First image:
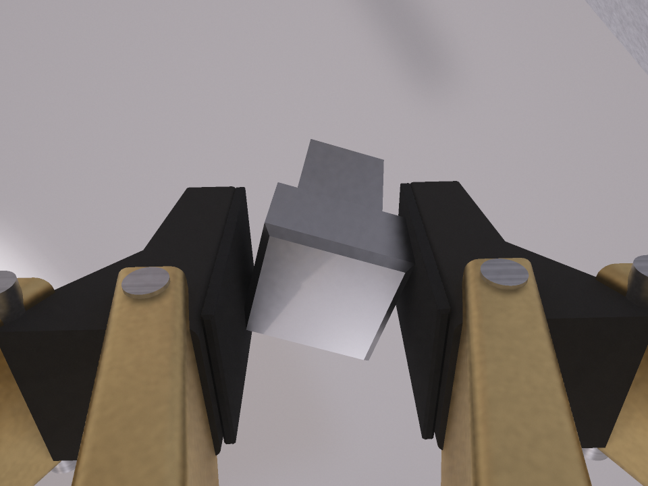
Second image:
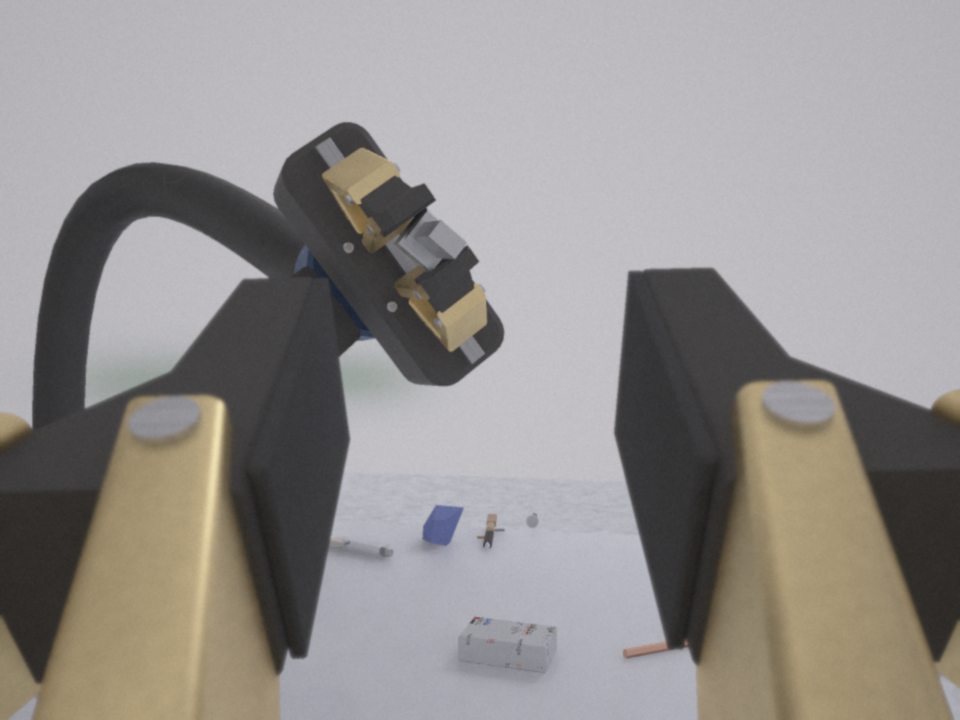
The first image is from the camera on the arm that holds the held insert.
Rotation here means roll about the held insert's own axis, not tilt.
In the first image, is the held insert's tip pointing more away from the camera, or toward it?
away
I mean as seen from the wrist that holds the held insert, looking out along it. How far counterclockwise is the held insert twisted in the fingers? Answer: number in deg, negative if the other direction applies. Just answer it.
-16
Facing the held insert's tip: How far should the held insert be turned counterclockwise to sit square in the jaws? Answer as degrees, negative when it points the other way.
-16
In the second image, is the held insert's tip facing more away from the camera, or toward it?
toward
